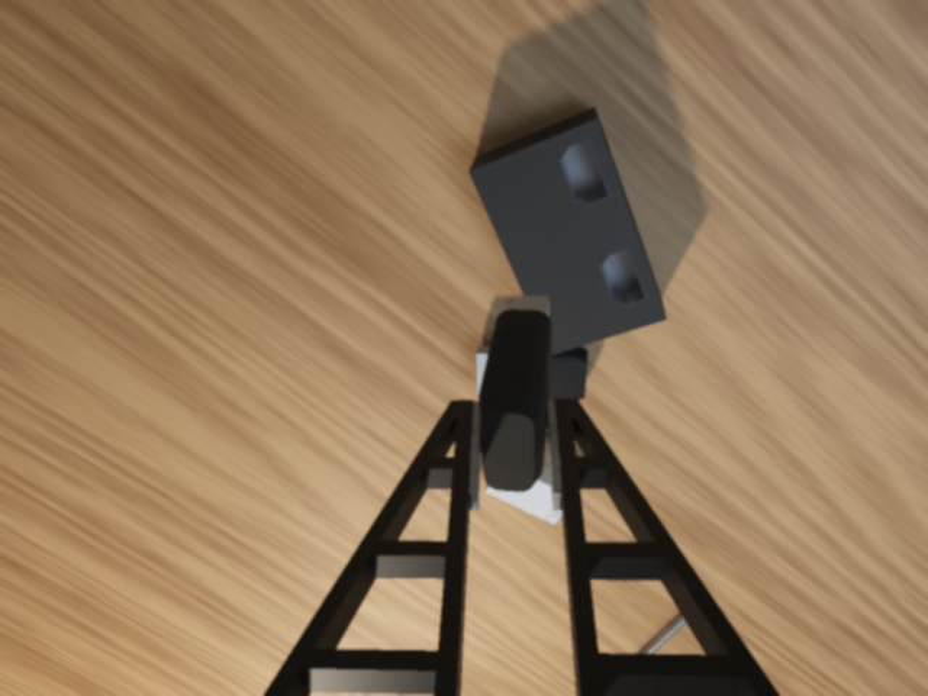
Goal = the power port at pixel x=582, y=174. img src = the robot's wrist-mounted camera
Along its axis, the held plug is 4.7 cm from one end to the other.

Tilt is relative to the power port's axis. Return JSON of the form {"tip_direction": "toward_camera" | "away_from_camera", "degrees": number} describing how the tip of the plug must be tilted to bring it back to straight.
{"tip_direction": "away_from_camera", "degrees": 3.3}

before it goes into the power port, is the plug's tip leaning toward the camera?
yes

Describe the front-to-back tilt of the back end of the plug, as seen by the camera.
Leaning away from the camera

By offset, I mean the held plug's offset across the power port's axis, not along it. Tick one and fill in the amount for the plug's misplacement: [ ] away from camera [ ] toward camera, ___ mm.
Away from camera, 14.6 mm

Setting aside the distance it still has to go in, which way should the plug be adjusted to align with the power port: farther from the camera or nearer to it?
Nearer

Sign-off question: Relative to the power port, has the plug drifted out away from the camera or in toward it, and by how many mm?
Out away from the camera, 14.6 mm

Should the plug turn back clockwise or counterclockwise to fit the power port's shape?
counterclockwise

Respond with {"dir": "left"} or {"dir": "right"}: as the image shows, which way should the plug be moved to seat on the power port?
{"dir": "right"}

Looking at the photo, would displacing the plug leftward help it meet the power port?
No
